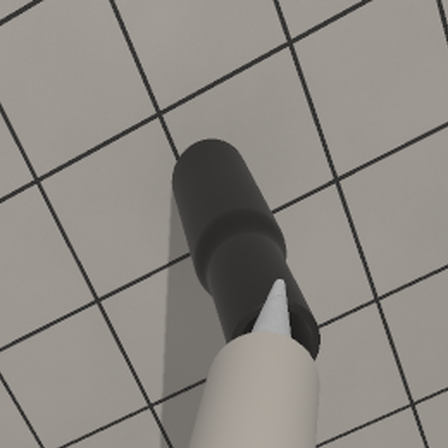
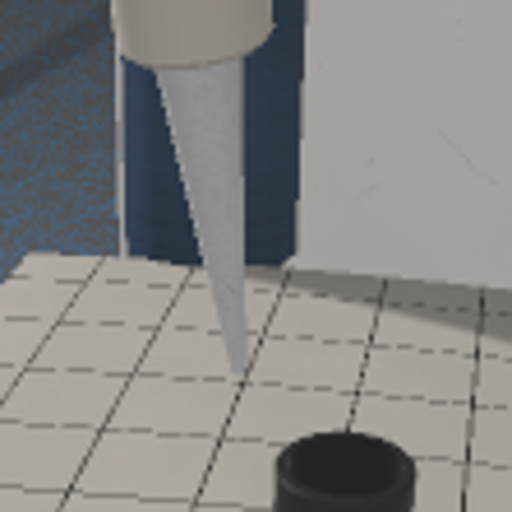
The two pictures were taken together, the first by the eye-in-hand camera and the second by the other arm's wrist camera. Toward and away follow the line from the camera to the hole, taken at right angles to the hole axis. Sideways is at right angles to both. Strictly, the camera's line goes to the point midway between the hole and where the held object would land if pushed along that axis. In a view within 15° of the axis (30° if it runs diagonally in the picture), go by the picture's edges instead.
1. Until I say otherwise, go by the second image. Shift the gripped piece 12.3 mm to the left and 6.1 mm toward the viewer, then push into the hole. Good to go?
No. That move goes the wrong way. Swing the gripped piece's back end 6° to the right and 10° away from the viewer, pivoting on its tip. Move the gripped piece 12.3 mm to the right and 6.1 mm toward the viewer. Then slide it straight in.
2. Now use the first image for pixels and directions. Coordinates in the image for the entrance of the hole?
(275, 346)
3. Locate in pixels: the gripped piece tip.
(279, 284)
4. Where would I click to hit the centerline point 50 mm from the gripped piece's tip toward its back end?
(257, 414)
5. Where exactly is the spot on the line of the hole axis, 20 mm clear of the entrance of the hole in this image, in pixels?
(293, 392)
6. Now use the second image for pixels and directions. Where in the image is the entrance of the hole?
(345, 464)
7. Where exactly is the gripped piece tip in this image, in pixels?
(239, 371)
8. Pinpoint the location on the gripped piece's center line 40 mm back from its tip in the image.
(196, 42)
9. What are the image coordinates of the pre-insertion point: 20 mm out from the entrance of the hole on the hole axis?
(354, 300)
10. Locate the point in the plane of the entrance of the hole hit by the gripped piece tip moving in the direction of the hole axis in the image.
(238, 435)
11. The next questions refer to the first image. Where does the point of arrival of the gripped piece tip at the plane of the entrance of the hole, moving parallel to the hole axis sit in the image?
(272, 268)
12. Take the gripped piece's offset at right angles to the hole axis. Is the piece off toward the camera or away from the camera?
toward the camera
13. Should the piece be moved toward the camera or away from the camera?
away from the camera
